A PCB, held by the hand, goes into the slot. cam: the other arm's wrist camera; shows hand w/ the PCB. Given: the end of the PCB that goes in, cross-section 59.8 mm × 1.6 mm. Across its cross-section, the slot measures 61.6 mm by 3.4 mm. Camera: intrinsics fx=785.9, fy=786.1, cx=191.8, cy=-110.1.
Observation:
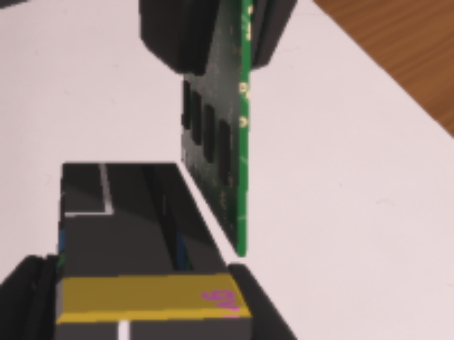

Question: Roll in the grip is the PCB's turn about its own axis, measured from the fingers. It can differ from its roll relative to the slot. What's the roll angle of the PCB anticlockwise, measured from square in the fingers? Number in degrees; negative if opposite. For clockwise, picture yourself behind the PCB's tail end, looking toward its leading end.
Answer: -24

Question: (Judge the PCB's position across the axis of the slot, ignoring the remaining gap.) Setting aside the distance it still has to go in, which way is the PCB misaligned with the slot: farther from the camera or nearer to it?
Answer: Farther

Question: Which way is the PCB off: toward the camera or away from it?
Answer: Away from the camera, 5.2 mm.

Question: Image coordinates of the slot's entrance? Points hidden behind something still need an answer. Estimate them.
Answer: (162, 208)

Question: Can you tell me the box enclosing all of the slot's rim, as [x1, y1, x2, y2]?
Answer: [140, 165, 194, 271]

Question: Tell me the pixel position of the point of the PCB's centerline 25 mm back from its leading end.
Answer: (210, 78)

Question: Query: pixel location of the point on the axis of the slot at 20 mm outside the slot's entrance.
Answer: (166, 107)

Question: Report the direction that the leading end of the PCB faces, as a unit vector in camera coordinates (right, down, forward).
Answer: [-0.02, 1.00, -0.07]

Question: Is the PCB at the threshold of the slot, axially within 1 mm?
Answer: Yes

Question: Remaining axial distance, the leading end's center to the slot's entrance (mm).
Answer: 0.3 mm

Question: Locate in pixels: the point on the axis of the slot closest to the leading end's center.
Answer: (162, 206)

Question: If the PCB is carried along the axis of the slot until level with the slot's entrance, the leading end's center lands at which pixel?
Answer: (207, 201)

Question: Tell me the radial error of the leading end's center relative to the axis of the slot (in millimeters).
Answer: 10.6 mm
